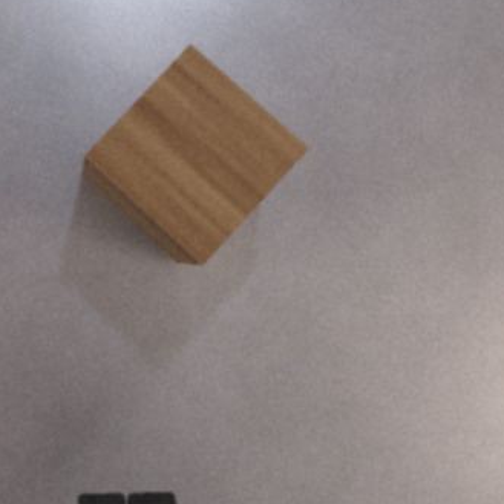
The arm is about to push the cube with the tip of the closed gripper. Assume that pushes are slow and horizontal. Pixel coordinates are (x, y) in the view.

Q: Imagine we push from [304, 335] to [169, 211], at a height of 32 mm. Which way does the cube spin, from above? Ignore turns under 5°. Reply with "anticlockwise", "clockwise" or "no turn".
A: clockwise
